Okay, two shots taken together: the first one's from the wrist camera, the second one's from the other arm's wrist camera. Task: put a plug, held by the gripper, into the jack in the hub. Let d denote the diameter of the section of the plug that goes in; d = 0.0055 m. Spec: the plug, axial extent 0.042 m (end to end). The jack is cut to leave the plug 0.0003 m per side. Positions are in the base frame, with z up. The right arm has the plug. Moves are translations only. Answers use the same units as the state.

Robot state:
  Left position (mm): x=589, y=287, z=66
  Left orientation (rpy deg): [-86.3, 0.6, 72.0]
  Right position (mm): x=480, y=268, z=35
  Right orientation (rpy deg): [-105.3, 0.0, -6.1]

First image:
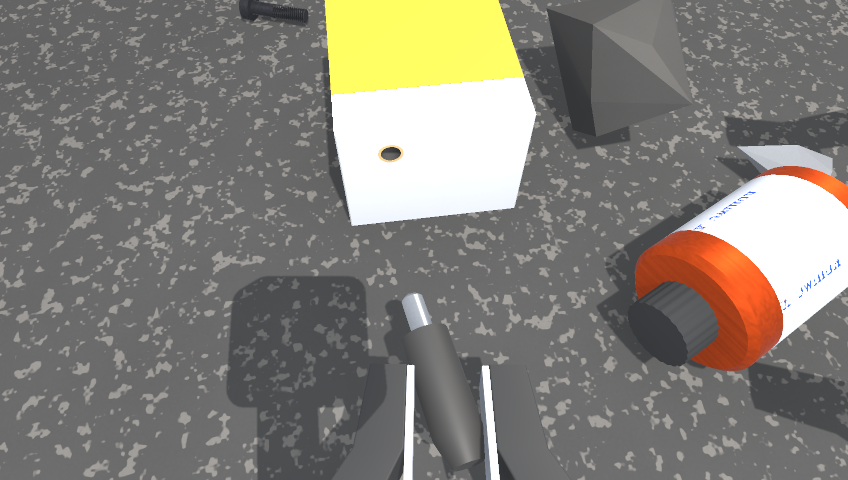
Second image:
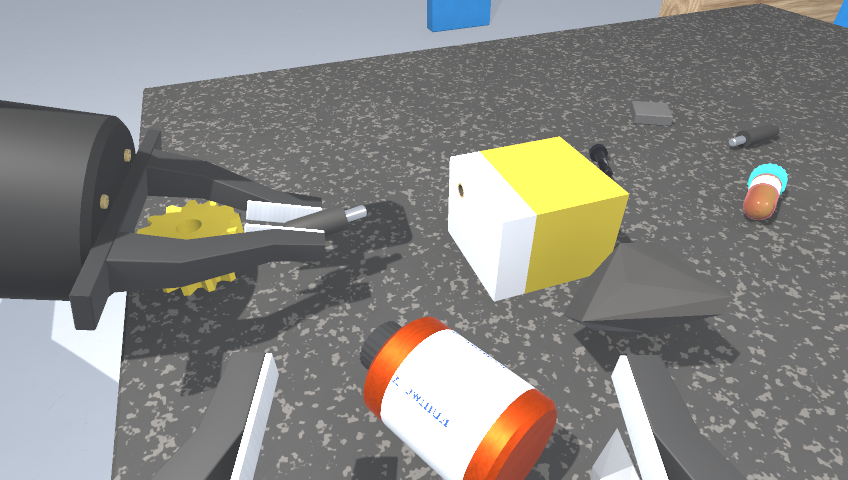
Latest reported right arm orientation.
[-105.3, 0.0, -6.1]
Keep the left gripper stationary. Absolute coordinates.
x=589, y=287, z=66
